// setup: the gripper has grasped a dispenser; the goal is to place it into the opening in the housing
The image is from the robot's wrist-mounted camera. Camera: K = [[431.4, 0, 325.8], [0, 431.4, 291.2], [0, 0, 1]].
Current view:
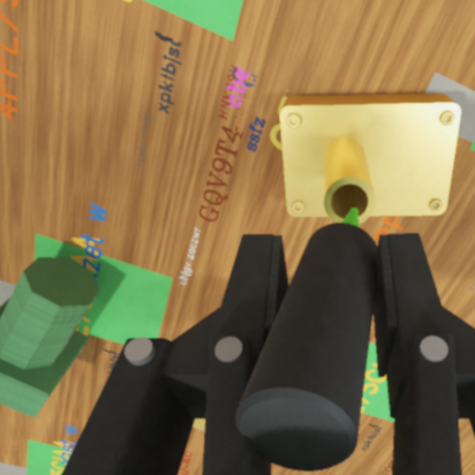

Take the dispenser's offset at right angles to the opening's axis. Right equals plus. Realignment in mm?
-1 mm
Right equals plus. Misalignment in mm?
1 mm
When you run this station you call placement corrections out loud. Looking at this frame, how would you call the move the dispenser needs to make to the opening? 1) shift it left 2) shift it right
1
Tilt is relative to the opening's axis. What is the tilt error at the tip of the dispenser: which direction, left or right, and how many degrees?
Right, 9°
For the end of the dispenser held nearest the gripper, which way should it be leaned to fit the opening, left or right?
right
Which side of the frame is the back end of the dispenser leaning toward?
Left
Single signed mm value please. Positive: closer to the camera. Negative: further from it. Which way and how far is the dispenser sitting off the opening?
3
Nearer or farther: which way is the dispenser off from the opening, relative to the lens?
Nearer
